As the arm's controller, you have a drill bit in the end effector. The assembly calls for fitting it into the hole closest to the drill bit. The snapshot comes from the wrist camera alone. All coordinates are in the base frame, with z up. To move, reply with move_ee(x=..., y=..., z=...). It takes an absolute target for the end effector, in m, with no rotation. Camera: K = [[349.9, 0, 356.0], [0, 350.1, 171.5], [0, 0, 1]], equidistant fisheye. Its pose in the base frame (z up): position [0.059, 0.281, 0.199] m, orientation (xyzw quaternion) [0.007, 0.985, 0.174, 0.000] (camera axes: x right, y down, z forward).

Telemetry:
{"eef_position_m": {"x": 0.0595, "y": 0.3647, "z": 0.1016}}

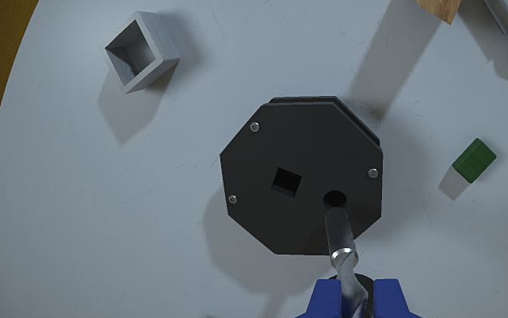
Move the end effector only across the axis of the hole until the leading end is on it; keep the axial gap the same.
move_ee(x=0.0602, y=0.3603, z=0.1016)
